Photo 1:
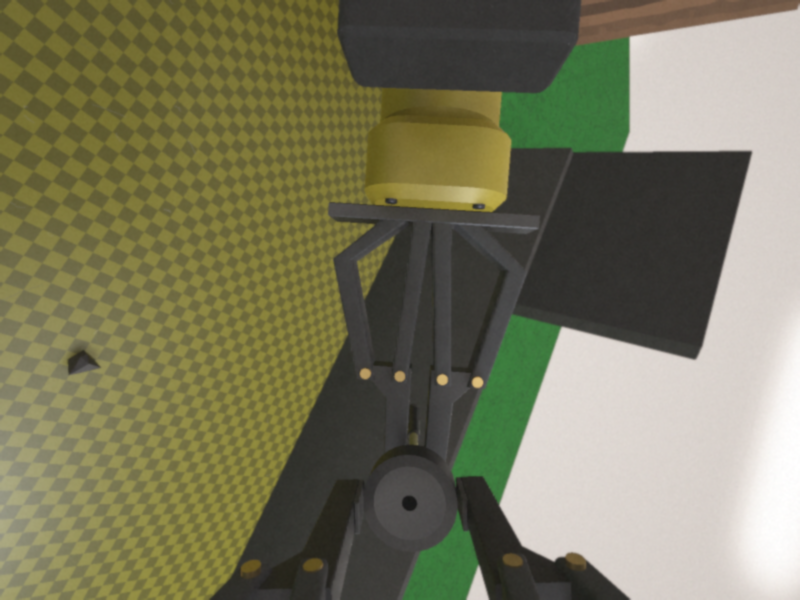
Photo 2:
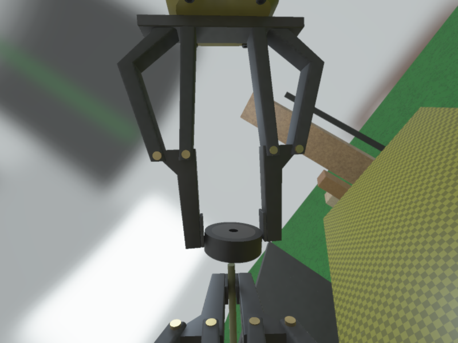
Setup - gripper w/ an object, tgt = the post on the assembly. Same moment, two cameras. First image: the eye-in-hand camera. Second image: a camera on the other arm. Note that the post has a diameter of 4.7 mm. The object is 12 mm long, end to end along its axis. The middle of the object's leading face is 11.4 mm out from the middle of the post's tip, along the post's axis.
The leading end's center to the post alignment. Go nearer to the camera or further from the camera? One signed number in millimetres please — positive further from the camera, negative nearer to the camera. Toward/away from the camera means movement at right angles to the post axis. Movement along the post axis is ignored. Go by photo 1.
5
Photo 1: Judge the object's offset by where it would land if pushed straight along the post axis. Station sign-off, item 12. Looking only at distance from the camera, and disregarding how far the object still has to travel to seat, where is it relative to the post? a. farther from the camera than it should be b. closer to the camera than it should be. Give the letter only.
b
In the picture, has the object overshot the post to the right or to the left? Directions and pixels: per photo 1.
It has overshot to the left.
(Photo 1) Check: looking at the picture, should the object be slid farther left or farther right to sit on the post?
Farther right
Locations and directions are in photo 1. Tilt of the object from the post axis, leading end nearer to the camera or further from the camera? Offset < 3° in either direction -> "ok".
ok
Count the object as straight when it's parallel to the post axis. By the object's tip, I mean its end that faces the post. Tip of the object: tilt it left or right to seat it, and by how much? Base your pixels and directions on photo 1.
Left by 3.7°
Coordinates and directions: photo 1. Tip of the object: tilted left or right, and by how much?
Right by 3.7°
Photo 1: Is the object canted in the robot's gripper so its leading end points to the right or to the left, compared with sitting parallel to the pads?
Right
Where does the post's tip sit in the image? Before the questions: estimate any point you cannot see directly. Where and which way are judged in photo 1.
[413, 488]
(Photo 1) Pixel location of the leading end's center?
[411, 488]
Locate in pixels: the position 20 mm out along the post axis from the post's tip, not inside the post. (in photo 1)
[413, 513]
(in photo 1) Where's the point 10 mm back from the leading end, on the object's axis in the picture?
[409, 500]
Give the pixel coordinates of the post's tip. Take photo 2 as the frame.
[231, 264]
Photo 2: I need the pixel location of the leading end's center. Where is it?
[232, 250]
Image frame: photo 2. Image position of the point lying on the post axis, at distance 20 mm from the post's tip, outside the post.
[230, 233]
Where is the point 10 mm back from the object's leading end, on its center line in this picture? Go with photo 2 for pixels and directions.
[233, 233]
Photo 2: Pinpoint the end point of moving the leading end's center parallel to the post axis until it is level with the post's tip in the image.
[233, 268]
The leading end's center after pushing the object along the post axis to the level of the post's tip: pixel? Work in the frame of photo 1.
[411, 475]
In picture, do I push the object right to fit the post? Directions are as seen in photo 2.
No
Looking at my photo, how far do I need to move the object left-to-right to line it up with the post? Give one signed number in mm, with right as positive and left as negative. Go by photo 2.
-1 mm
